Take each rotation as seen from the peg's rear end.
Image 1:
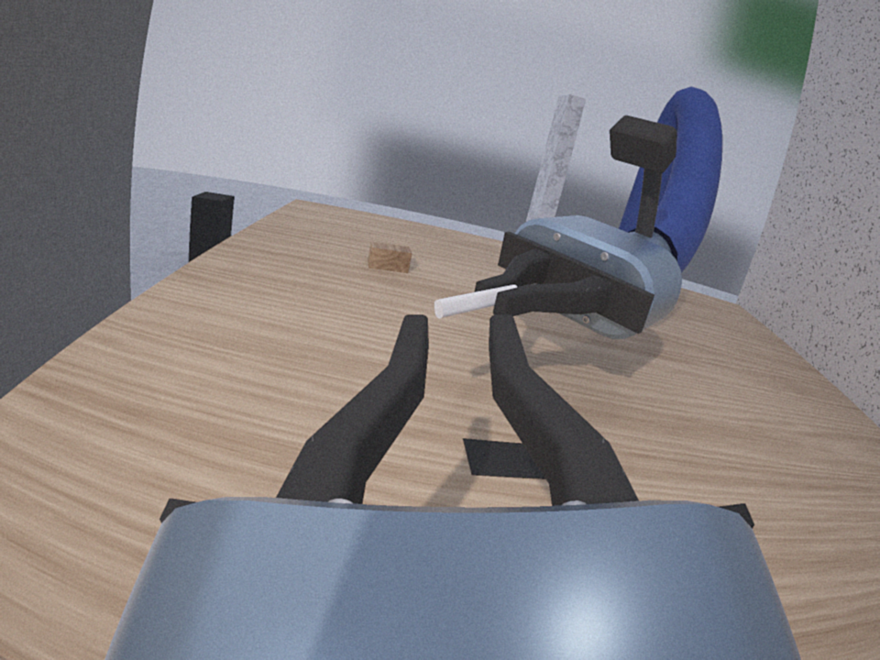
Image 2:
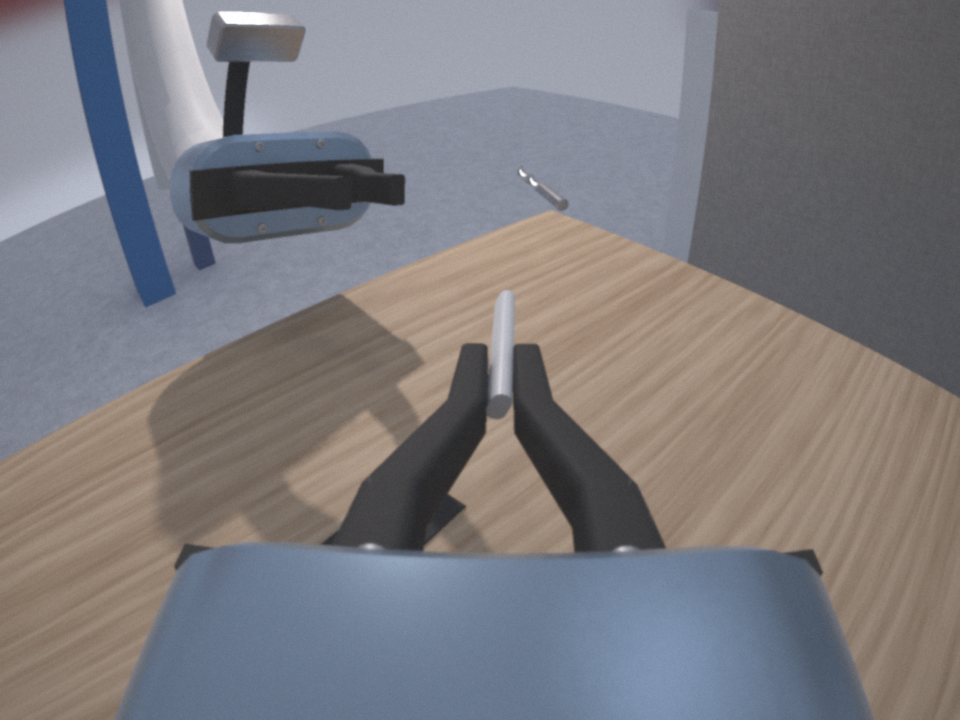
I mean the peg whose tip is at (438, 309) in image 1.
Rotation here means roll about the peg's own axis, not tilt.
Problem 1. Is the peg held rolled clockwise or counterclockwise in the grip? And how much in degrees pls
clockwise, 24.3°
